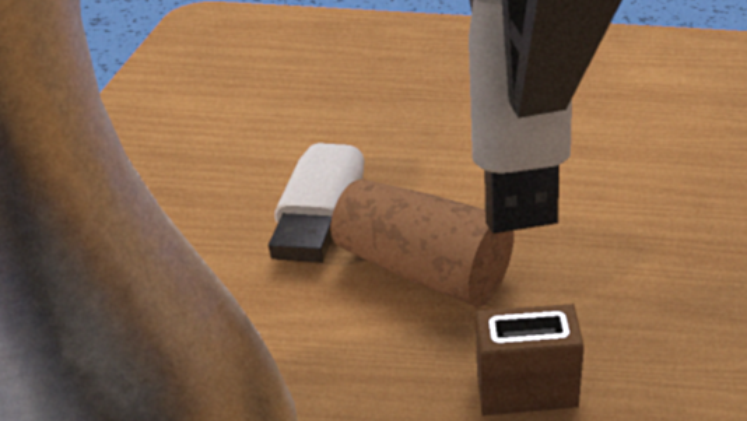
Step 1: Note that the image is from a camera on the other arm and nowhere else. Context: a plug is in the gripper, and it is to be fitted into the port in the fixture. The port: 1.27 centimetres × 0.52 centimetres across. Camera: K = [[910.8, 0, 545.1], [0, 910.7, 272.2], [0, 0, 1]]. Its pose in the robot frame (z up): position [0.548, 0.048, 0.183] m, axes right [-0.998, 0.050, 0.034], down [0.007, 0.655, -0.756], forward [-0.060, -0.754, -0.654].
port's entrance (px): (529, 326)
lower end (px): (522, 224)
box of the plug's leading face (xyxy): [484, 213, 559, 235]
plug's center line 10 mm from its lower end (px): (521, 170)
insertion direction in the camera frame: [-0.03, 0.76, 0.65]
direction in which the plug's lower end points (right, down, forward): [-0.01, 0.87, 0.50]
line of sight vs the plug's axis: 63.4°
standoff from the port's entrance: 22 mm
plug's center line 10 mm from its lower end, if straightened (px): (523, 176)
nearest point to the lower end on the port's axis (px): (531, 232)
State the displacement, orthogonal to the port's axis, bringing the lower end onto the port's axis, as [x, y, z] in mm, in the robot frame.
[-1.6, 2.3, 0.0]
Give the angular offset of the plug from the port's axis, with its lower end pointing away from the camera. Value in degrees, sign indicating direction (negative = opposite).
-11.2
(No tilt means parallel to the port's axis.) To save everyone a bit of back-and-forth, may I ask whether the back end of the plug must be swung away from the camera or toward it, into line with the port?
Toward
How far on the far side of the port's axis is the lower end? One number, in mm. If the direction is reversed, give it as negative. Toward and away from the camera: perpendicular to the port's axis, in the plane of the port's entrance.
2
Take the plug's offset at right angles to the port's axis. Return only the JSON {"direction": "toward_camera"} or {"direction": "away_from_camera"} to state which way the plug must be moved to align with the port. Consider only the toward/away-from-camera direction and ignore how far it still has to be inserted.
{"direction": "toward_camera"}
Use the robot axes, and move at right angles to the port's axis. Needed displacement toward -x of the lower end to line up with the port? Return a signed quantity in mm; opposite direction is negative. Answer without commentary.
2
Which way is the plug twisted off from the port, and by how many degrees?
Counterclockwise, 11.8°
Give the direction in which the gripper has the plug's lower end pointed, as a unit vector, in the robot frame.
[-0.01, 0.19, -0.98]
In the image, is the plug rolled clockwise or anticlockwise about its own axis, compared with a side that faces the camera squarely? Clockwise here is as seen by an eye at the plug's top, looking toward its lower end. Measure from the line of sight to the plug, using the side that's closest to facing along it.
anticlockwise
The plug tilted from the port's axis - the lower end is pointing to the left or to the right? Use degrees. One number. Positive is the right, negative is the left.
1.3
